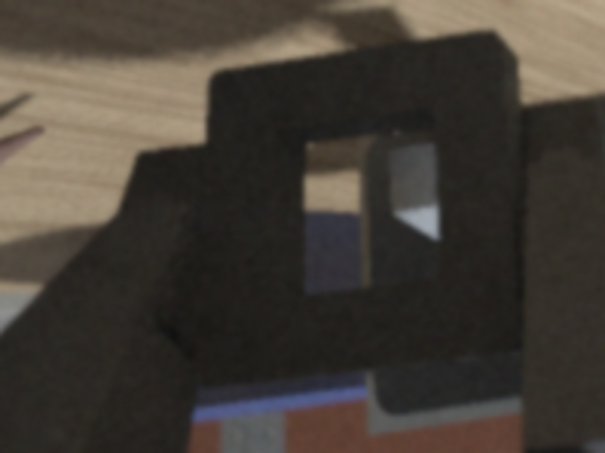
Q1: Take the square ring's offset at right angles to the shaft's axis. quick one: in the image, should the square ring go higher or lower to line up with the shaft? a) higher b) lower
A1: a
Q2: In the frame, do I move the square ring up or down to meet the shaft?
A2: up
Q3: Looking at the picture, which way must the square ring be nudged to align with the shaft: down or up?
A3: Up
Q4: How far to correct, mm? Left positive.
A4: -2.9 mm
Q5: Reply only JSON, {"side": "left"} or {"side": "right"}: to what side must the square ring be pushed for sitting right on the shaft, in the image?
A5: {"side": "right"}
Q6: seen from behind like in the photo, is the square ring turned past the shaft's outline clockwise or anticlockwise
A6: clockwise
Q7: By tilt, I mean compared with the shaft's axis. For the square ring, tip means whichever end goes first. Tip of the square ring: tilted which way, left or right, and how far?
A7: 5.6° to the right
